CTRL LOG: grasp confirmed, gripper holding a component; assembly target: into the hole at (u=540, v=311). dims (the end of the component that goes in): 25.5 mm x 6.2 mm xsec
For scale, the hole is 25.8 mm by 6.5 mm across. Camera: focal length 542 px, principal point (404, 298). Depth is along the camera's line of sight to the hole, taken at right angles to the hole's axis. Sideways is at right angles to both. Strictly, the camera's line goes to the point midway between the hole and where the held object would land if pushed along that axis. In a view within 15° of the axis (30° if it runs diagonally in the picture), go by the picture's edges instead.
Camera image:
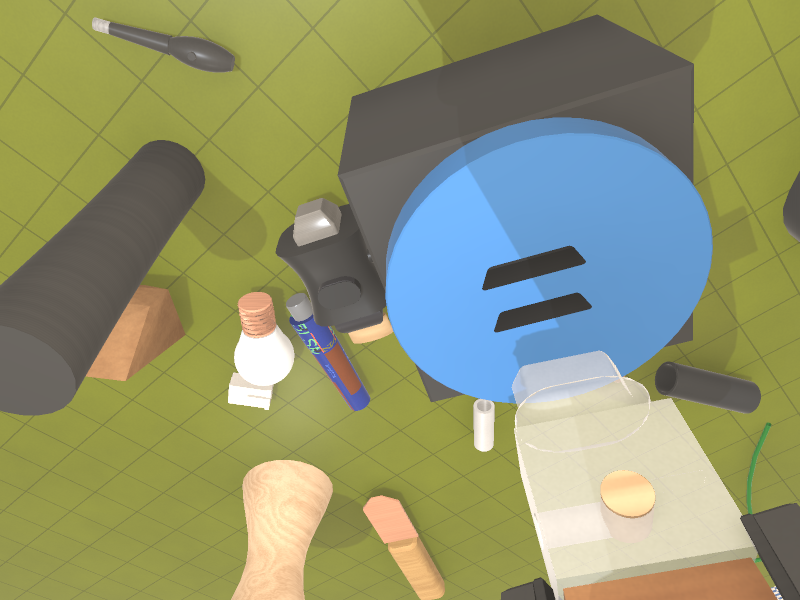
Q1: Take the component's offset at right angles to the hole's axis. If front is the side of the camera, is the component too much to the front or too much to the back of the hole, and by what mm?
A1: Too much to the back, 5.7 mm.
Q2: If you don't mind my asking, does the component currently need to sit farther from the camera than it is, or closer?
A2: closer
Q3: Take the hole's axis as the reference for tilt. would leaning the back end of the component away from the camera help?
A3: no
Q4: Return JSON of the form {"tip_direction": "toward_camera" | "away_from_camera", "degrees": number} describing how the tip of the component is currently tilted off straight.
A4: {"tip_direction": "toward_camera", "degrees": 1.8}
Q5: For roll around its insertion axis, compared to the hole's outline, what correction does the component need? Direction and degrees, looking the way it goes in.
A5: Counterclockwise 4.9°
